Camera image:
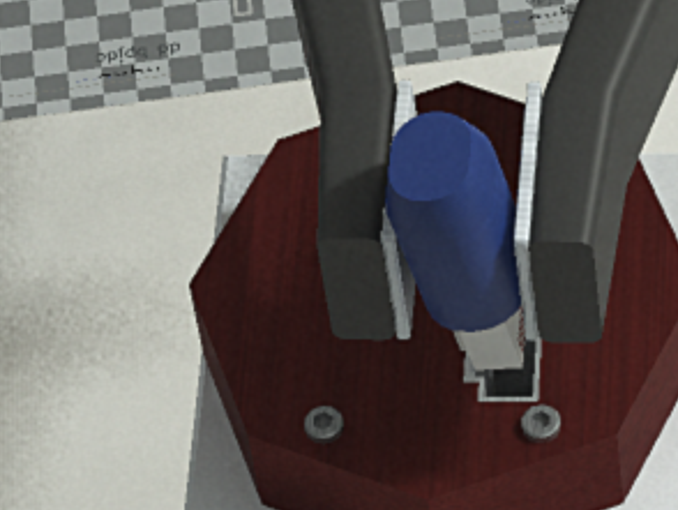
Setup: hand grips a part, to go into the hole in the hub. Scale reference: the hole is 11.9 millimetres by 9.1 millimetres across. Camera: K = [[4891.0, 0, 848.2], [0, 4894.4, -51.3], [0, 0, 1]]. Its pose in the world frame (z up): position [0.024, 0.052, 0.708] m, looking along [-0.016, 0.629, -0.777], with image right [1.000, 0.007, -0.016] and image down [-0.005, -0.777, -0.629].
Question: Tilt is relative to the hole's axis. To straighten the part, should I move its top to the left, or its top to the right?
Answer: Top to the right
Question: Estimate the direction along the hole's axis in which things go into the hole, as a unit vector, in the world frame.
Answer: [0.00, 0.00, -1.00]
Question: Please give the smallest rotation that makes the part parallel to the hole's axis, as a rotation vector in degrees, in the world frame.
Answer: [-3, 8, 0]
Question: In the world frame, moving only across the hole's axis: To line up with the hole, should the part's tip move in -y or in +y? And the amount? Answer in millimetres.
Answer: +y, 5.1 mm
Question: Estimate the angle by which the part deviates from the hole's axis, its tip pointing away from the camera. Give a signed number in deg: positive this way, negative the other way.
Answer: 1.7
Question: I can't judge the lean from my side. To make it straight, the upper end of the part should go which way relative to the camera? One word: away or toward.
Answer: away
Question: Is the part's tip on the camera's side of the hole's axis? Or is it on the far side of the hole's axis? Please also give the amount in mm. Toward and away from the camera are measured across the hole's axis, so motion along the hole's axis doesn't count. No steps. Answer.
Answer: Camera's side, 5.0 mm
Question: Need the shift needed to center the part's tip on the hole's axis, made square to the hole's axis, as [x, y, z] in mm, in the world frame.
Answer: [-0.1, 5.1, 0.0]
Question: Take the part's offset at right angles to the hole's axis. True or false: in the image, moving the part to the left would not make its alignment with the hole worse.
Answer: False
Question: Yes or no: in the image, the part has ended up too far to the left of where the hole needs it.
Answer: Yes
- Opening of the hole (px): (510, 361)
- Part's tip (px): (502, 333)
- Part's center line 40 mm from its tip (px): (437, 174)
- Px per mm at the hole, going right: 7.2
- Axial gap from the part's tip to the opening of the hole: 14.4 mm
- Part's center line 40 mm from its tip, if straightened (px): (480, 159)
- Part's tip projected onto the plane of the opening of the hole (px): (509, 392)
